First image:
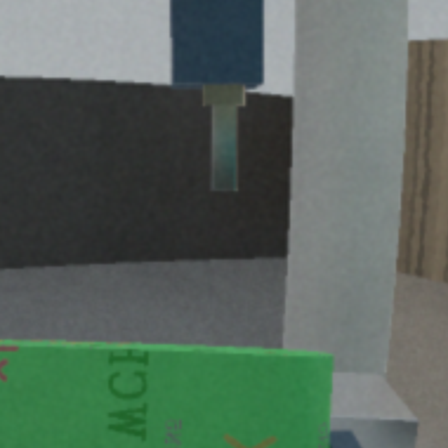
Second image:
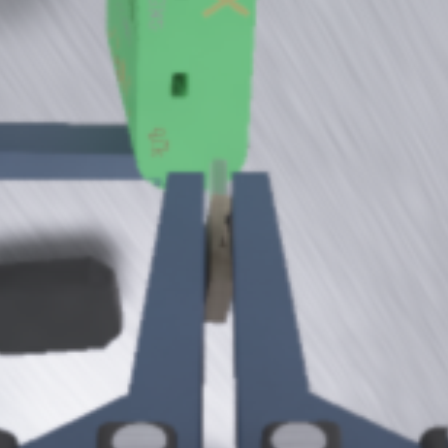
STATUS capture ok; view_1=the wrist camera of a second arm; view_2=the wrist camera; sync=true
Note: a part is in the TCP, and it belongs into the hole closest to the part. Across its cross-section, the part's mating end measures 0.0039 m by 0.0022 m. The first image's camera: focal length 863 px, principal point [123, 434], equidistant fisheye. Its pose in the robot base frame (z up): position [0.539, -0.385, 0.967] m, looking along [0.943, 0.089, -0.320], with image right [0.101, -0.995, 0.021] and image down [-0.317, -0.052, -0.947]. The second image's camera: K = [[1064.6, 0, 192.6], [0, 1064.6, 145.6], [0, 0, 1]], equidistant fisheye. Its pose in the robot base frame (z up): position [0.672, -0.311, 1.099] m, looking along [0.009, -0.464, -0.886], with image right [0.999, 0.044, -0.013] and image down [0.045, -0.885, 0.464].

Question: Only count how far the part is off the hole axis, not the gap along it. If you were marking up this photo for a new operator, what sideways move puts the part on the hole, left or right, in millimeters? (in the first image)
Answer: Left, 2.5 mm
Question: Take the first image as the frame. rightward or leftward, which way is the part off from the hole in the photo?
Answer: rightward
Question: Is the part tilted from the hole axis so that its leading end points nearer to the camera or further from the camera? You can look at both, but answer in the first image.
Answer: Further
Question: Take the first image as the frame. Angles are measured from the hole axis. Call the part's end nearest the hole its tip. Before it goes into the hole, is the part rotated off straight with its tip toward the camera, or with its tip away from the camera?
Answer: It's rotated with its tip away from the camera.
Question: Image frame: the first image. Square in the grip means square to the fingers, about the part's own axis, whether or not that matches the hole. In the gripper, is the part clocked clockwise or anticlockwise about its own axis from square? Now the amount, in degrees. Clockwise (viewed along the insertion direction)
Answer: Hard to tell from this view: somewhere between 18.0° clockwise and 11.0° anticlockwise. A closer look or another angle would help.
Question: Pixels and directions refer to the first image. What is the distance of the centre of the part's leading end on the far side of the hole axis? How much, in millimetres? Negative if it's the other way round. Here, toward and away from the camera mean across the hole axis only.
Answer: 2.0
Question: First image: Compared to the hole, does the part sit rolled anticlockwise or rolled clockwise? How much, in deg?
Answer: Can't tell exactly from this view: probably between 31.0° clockwise and 1.0° clockwise. A closer look or another angle would help.
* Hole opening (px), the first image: [203, 349]
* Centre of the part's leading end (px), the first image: [224, 190]
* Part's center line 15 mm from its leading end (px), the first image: [224, 95]
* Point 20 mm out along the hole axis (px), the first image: [207, 221]
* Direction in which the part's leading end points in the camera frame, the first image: [0.01, 0.95, 0.32]
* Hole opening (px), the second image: [179, 85]
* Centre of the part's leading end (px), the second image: [217, 169]
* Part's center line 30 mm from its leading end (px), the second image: [218, 280]
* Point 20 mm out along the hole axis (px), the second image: [199, 139]
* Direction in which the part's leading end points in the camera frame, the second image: [0.02, -0.44, 0.90]
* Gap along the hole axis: 25.2 mm
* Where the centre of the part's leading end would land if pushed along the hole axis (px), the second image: [190, 98]
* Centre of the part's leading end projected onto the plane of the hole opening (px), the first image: [219, 349]
